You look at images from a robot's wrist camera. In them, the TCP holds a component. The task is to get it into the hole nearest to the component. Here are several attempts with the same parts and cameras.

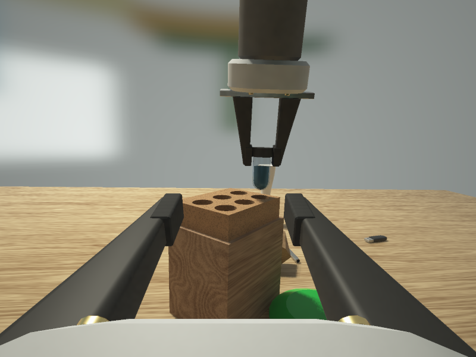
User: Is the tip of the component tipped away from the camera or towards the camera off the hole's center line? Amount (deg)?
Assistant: 0 degrees
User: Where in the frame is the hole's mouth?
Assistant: [260, 197]

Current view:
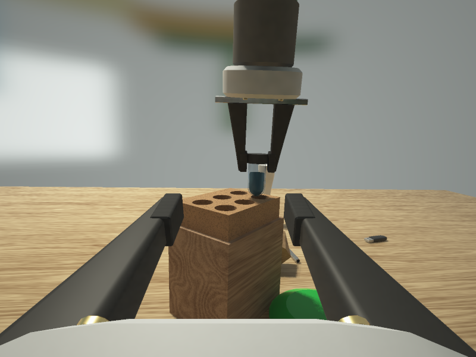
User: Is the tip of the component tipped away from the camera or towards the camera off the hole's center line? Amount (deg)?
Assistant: 0 degrees
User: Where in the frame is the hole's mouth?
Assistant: [260, 197]

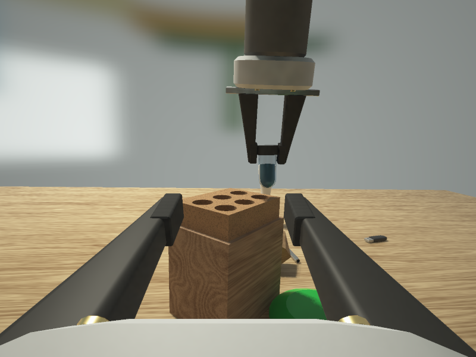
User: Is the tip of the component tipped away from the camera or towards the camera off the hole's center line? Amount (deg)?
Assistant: 0 degrees
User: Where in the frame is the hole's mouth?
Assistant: [260, 197]

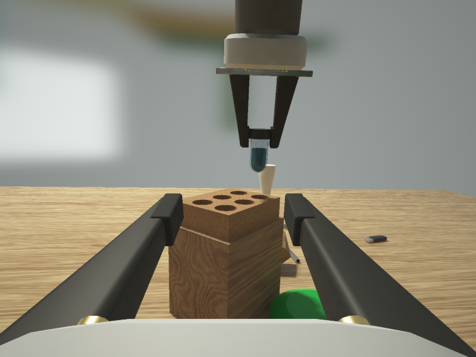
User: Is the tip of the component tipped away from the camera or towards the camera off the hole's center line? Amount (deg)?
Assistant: away, 4 degrees
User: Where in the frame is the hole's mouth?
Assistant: [260, 197]

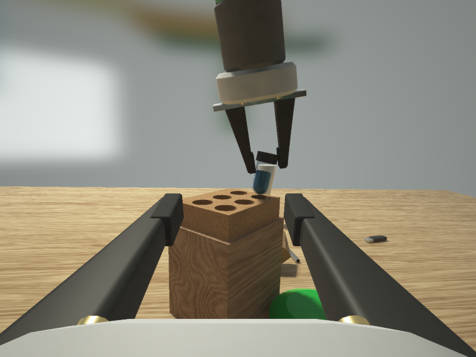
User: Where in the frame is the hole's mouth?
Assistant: [260, 197]

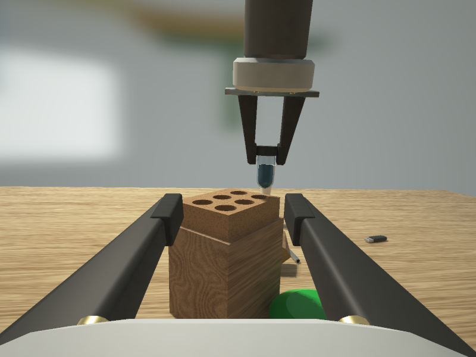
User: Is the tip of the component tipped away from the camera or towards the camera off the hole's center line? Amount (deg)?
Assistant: 0 degrees
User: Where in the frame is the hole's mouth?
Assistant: [260, 197]

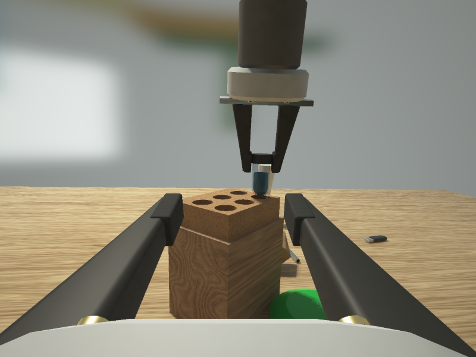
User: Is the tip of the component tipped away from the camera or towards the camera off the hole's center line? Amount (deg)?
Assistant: 0 degrees
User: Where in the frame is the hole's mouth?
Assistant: [260, 197]

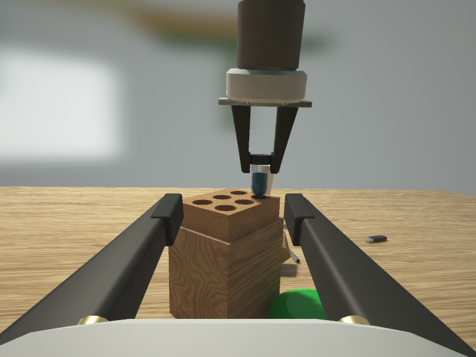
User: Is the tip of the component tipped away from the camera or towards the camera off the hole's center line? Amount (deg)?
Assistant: 0 degrees
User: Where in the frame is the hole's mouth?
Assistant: [260, 197]
